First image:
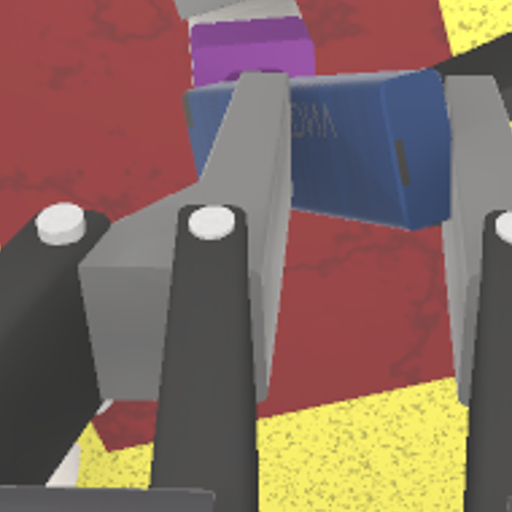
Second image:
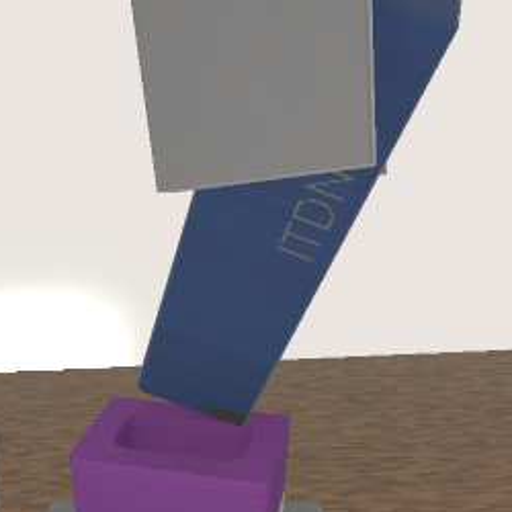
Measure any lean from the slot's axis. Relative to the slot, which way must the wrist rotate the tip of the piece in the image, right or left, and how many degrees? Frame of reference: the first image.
Right, 24 degrees
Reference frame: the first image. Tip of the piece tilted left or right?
Left
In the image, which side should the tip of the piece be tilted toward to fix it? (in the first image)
Right
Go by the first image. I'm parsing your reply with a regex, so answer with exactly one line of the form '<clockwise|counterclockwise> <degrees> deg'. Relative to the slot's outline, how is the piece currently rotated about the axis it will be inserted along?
counterclockwise 3 deg
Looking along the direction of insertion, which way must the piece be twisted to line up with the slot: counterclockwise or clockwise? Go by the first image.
clockwise
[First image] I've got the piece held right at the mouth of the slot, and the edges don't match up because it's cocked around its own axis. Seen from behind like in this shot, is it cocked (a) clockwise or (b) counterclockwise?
b
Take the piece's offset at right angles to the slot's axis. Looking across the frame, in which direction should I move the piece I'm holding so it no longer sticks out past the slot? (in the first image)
To the right.
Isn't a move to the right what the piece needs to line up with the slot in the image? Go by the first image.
Yes
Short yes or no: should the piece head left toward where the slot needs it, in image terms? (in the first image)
No
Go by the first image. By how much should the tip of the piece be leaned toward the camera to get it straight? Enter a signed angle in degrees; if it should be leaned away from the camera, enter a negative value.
19°
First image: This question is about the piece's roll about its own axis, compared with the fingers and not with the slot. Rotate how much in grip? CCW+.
-14°
